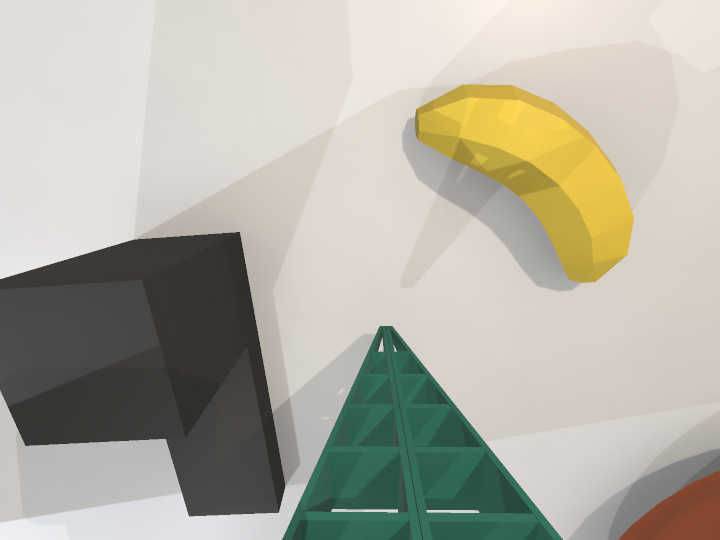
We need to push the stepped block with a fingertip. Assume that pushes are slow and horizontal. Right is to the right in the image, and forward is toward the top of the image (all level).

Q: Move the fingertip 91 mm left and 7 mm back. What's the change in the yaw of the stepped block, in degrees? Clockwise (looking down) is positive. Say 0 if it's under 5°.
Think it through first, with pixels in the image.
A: The push goes from (385, 330) to (200, 343).
In the image, it goes mostly left.
The center of mass is at (180, 360). Projected to the push's height, it's at (195, 344).
The push's line passes through the center of mass.
Pushing left, through the center of mass, slides it with almost no turn.
Answer: 0

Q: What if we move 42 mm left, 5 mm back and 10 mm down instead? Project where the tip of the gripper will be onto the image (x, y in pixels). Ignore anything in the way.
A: (303, 329)

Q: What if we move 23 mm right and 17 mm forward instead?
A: (435, 298)

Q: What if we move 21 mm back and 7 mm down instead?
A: (384, 360)
